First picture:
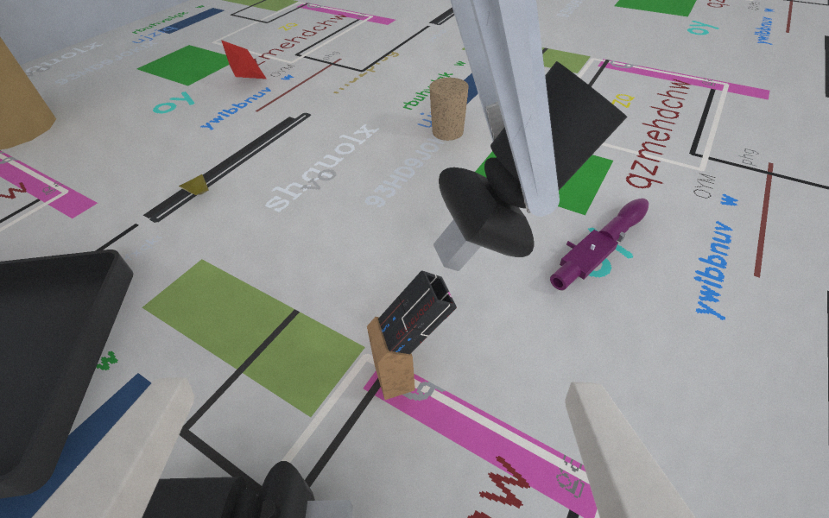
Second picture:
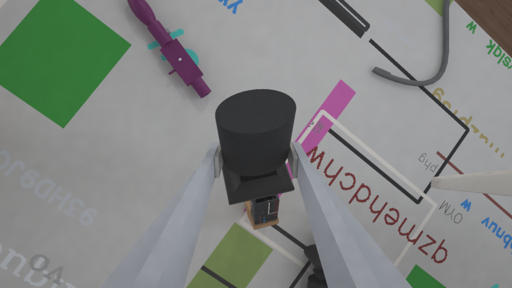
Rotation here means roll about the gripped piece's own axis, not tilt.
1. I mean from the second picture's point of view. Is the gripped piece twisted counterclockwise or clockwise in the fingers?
counterclockwise
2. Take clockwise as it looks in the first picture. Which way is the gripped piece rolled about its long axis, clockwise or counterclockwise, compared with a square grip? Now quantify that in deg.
counterclockwise, 14°
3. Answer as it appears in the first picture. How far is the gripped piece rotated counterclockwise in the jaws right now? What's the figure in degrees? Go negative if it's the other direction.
+14
